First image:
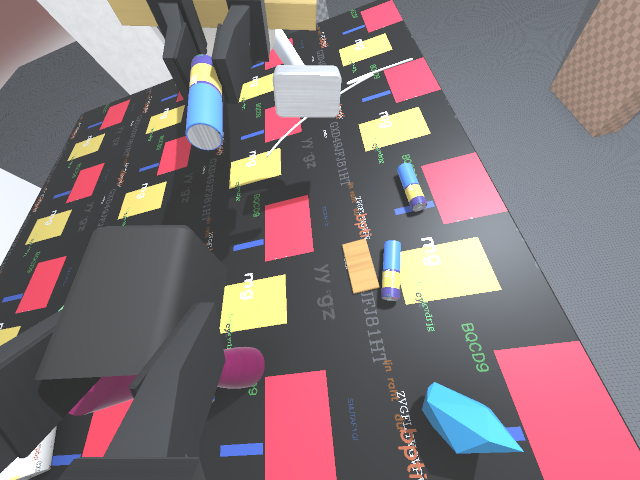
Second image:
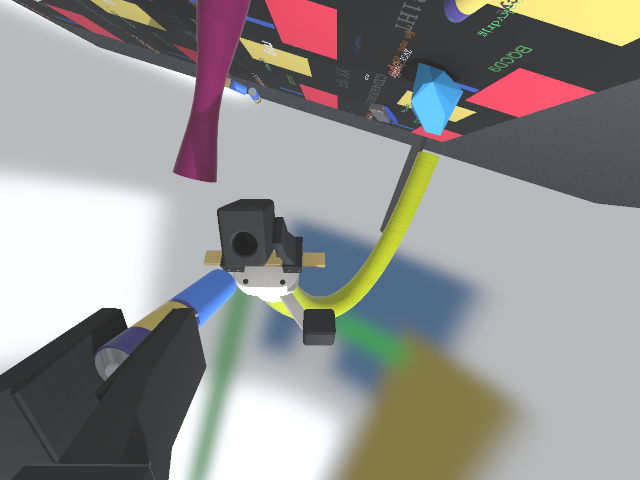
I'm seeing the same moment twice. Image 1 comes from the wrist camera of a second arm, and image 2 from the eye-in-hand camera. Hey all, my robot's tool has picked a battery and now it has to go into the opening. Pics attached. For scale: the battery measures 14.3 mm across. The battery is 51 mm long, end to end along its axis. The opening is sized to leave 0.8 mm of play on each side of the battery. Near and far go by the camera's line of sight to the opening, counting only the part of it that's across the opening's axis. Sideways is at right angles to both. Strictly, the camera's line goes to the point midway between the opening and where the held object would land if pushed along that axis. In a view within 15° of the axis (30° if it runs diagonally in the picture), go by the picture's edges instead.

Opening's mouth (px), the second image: (243, 244)
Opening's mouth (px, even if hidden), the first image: (172, 244)
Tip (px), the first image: (204, 137)
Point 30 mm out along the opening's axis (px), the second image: (226, 262)
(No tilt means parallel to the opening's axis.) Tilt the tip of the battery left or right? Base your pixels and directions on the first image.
Left
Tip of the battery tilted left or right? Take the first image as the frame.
Right
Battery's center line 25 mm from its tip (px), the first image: (205, 100)
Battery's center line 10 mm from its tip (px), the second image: (208, 294)
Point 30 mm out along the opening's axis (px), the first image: (188, 176)
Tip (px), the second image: (221, 283)
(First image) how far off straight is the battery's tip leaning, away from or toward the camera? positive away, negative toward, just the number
-5°
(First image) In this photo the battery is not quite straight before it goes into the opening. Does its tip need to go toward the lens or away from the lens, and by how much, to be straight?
Away from the lens, 5°
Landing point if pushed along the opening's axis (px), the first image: (182, 240)
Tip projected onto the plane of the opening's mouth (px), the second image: (251, 248)
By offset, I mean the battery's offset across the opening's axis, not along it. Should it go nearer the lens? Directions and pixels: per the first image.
No
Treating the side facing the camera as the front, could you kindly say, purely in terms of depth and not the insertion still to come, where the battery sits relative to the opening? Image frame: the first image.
In front of it
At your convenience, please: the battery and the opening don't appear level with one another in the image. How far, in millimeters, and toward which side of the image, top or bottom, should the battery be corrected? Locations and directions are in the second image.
Toward the top, 3 mm
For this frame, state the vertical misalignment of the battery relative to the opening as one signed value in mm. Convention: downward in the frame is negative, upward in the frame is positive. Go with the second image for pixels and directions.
-3 mm
